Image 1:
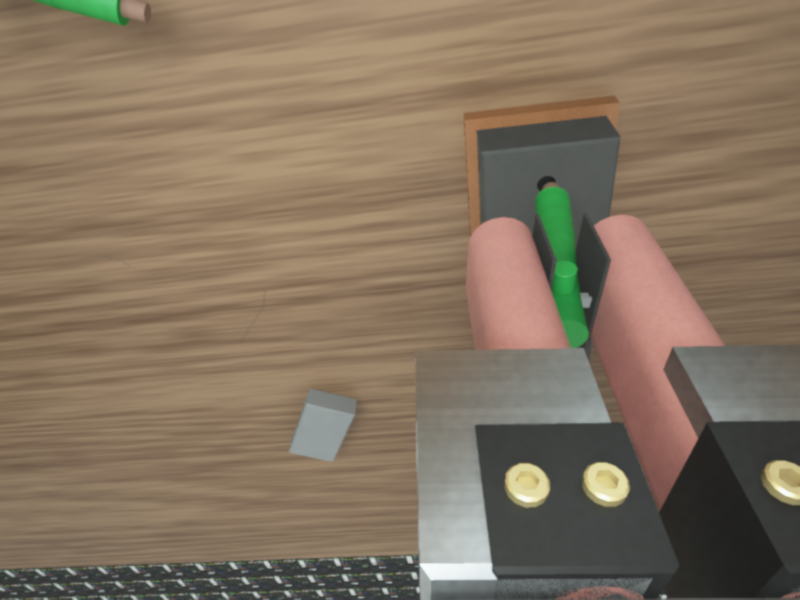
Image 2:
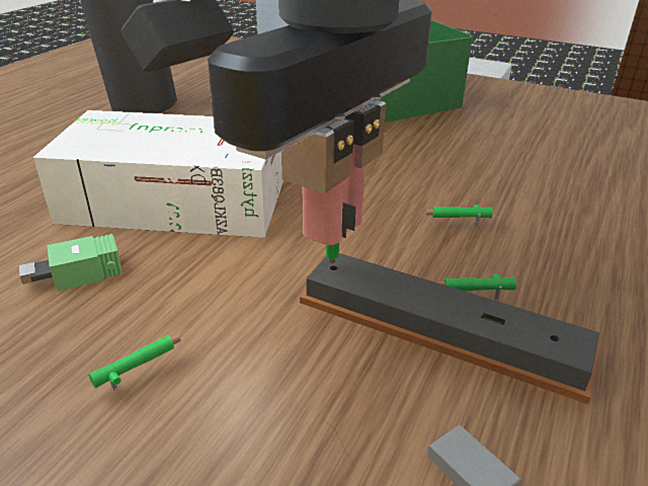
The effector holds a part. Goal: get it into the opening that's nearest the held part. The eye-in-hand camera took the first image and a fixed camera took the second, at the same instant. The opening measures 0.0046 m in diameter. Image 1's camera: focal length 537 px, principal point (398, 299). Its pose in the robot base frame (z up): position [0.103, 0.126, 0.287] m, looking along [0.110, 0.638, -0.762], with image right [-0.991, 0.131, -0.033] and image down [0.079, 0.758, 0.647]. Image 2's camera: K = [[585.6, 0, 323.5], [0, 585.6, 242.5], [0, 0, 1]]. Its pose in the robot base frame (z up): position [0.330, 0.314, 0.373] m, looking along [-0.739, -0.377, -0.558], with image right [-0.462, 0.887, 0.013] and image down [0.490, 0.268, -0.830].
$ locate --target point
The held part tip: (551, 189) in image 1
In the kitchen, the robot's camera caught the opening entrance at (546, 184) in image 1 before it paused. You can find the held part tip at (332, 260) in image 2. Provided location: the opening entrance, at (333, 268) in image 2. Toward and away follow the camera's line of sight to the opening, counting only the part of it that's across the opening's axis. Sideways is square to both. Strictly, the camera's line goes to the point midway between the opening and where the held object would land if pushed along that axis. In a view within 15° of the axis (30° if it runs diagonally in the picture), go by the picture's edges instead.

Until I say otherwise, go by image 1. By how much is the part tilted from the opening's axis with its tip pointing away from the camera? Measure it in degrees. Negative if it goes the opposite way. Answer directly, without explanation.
-1
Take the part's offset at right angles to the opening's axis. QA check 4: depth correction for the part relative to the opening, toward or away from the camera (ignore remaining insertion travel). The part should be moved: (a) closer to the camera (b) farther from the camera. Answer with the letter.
b
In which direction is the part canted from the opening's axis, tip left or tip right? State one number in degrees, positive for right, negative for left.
8
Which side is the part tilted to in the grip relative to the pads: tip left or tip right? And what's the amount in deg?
right, 8°
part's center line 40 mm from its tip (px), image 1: (562, 310)
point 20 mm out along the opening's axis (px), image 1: (562, 229)
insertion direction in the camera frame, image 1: [0.03, -0.65, 0.76]
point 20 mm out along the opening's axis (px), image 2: (334, 239)
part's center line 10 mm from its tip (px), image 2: (332, 248)
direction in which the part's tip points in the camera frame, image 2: [-0.01, 0.75, 0.67]
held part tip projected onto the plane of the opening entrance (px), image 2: (331, 267)
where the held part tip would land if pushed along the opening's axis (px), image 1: (547, 179)
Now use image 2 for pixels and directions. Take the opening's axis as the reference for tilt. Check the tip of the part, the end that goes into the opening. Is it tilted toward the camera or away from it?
Away from it
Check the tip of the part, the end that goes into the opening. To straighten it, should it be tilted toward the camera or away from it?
Toward the camera
